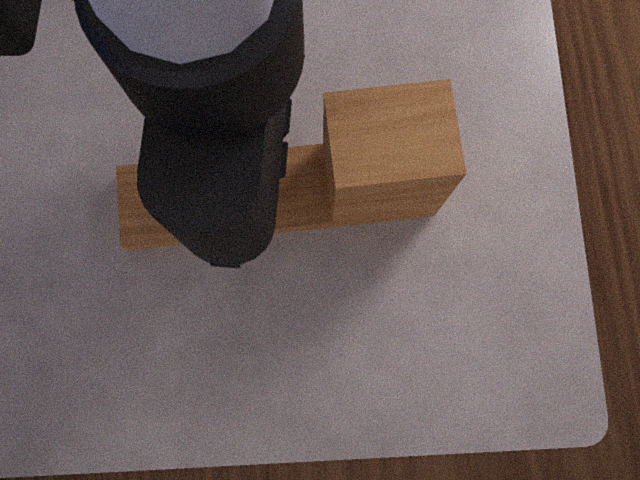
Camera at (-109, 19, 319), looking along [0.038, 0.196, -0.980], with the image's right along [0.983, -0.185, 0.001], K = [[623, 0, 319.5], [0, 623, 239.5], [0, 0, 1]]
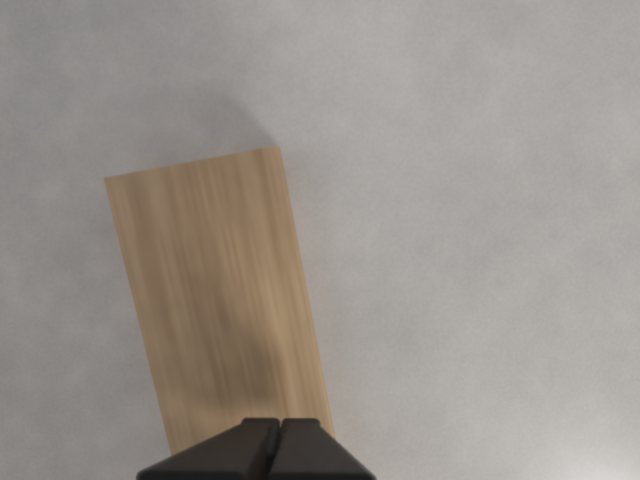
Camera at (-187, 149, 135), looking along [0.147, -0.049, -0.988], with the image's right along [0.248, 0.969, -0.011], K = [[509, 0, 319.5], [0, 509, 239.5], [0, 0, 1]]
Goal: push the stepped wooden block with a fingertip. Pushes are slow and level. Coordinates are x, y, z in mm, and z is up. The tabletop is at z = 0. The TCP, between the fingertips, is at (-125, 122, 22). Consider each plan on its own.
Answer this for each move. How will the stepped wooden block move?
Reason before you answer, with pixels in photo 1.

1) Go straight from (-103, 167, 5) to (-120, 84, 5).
Center of mass: (343, 170)
Path: (279, 90) to (275, 243)
Looking along the push, its line passes 34 mm right of the center of mass.
Pushing on the right turns it counterclockwise.
Answer: It slides, and turns counterclockwise by about 45° (seen from above).

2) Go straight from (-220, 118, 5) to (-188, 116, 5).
Center of mass: (343, 170)
Path: (74, 214) to (135, 208)
The line of the push goes through the center of mass.
That leaves almost no lever to turn it.
Answer: It slides along with almost no turn.
